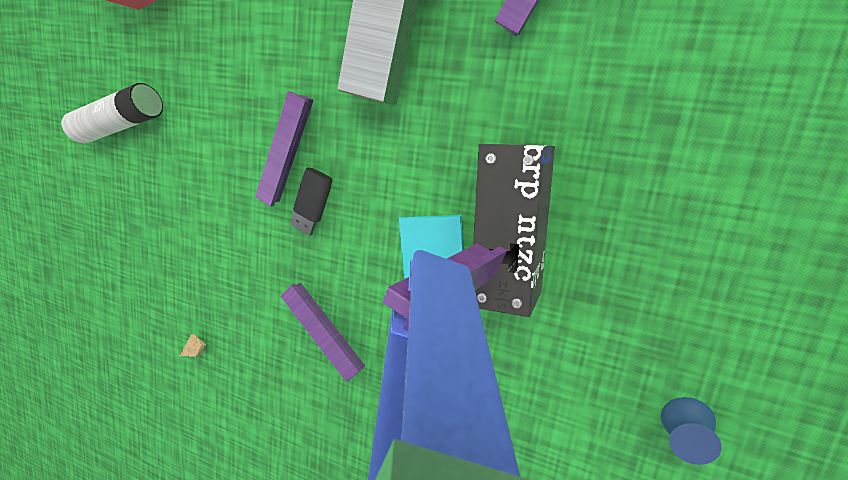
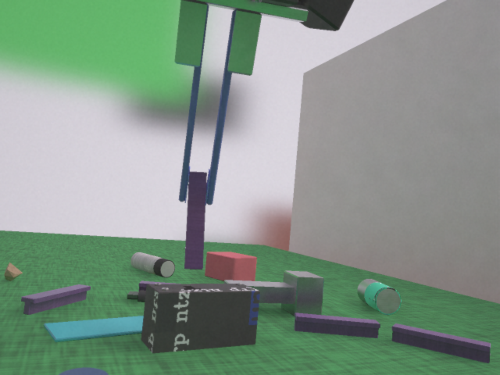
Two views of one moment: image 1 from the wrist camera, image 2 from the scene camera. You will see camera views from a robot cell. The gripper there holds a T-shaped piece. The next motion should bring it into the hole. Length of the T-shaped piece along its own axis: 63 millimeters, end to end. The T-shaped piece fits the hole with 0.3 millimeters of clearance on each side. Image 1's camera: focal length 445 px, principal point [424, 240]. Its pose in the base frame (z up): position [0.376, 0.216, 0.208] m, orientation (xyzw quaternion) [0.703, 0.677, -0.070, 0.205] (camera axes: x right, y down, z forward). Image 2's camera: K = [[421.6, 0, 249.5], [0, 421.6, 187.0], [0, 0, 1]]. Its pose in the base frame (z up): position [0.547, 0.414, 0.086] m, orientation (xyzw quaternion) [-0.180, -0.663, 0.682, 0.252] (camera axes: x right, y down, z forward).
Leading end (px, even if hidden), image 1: [488, 255]
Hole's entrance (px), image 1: [503, 257]
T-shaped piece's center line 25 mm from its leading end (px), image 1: [461, 271]
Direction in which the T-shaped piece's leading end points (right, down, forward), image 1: [0.49, -0.18, 0.85]
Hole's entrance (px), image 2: [189, 287]
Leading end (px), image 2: [193, 269]
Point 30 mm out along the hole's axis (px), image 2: [194, 239]
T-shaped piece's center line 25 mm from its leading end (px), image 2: [195, 230]
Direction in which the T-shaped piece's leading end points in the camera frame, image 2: [-0.03, 0.99, -0.16]
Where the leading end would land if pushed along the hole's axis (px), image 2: [191, 286]
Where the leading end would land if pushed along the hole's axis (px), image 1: [495, 249]
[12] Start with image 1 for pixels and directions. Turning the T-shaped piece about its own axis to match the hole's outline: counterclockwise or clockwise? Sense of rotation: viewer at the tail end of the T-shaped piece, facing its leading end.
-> Counterclockwise
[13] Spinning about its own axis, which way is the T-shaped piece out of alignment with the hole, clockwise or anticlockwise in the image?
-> It's out clockwise.
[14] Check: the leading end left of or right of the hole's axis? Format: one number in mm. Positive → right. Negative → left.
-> -3.5
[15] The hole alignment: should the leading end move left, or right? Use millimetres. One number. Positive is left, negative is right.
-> -3.5
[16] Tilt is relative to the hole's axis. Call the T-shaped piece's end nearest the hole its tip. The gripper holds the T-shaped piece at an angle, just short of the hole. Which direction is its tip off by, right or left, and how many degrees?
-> Right, 7 degrees
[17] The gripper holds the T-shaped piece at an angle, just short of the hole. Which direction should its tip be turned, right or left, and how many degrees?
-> Left, 7 degrees
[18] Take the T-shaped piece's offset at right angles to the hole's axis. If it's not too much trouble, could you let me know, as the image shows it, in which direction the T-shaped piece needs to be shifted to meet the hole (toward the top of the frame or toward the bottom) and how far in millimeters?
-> Toward the bottom of the frame, 2.8 mm
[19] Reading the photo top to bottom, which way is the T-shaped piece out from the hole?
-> Toward the top
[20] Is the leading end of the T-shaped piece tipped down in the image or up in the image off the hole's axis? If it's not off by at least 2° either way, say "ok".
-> ok
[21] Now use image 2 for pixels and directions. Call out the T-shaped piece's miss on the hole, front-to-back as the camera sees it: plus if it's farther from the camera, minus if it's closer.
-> +4.4 mm
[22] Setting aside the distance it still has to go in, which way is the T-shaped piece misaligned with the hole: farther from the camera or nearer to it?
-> Farther
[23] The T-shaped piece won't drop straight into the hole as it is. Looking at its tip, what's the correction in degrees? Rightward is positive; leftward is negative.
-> -3°
